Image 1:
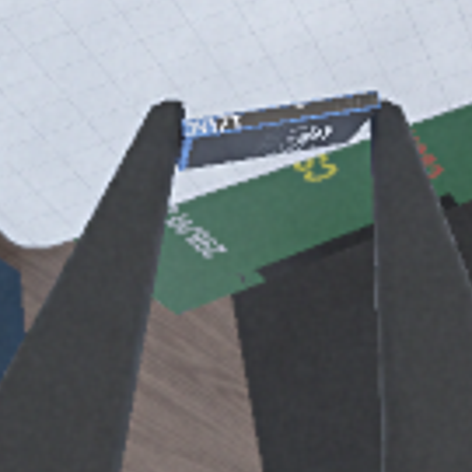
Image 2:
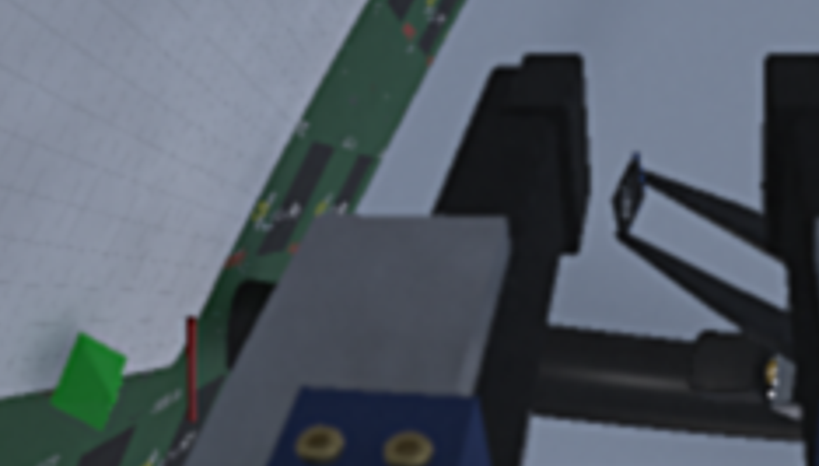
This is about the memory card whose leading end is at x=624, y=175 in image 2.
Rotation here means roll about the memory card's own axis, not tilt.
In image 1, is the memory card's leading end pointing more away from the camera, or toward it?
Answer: Away
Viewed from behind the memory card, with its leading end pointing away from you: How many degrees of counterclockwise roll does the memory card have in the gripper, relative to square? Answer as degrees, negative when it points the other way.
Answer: 10
